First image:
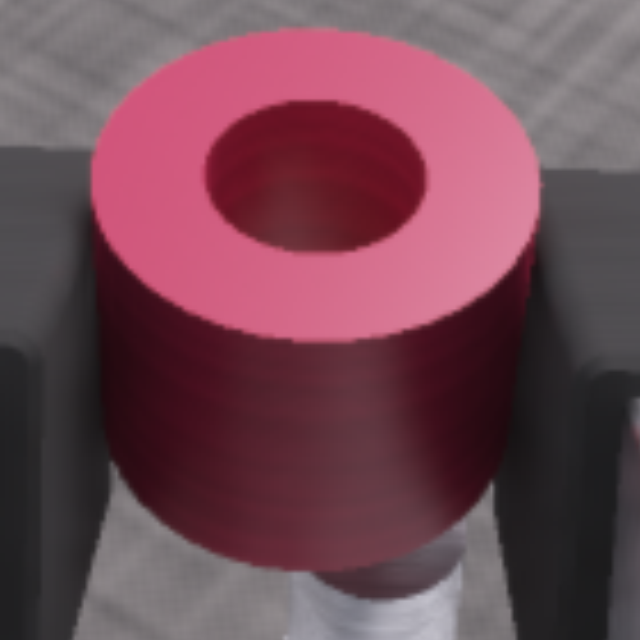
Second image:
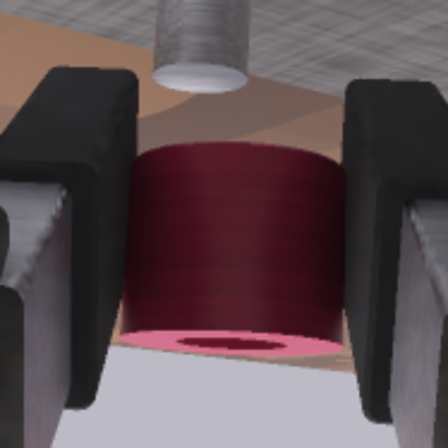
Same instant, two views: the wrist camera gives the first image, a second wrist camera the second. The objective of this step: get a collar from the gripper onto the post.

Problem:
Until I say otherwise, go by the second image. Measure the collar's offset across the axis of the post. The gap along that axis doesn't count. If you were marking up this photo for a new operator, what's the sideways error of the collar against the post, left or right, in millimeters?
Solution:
Right, 4.1 mm
